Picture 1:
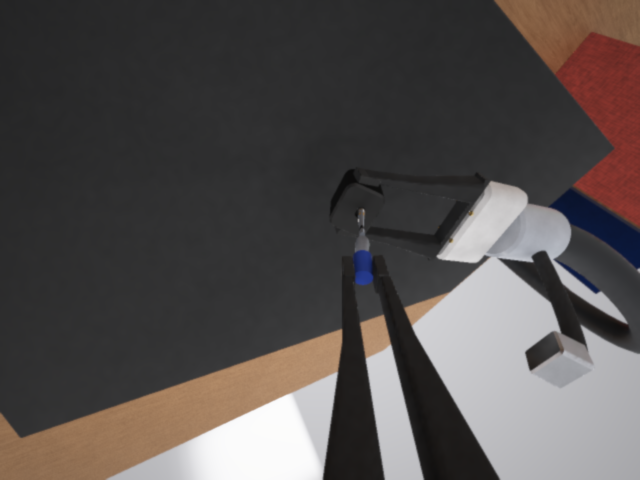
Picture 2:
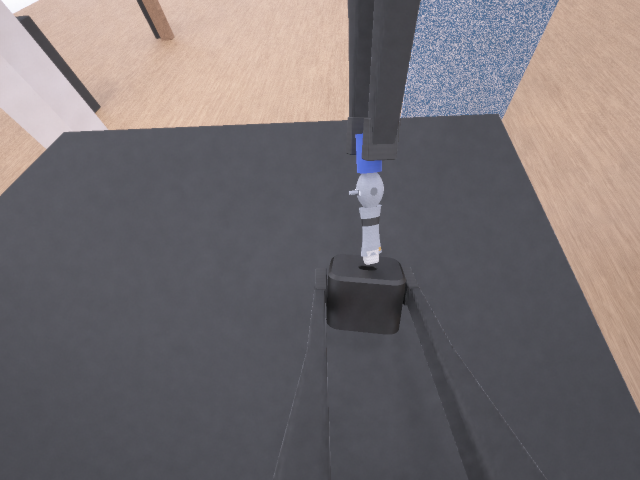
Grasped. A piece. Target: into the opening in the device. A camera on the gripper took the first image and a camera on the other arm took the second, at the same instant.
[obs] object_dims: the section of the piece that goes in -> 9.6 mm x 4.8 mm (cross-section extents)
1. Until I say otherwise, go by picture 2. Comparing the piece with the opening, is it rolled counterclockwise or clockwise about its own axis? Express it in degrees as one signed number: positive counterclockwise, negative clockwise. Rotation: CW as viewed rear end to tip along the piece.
+25
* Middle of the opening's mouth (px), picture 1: [359, 212]
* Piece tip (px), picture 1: [361, 212]
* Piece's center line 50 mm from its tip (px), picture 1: [362, 253]
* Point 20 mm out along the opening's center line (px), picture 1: [361, 224]
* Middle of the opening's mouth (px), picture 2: [367, 267]
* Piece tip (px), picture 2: [371, 262]
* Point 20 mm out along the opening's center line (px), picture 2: [370, 236]
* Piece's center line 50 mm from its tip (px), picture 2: [369, 177]
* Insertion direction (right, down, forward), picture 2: [-0.02, 0.94, 0.35]
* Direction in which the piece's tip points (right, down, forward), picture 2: [0.09, 0.94, 0.34]
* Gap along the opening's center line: 4 mm
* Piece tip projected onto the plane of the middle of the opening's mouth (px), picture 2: [370, 268]
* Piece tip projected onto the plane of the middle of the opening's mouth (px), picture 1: [360, 210]
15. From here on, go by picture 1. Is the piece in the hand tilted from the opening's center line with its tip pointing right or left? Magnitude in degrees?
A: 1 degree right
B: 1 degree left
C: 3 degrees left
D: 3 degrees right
D
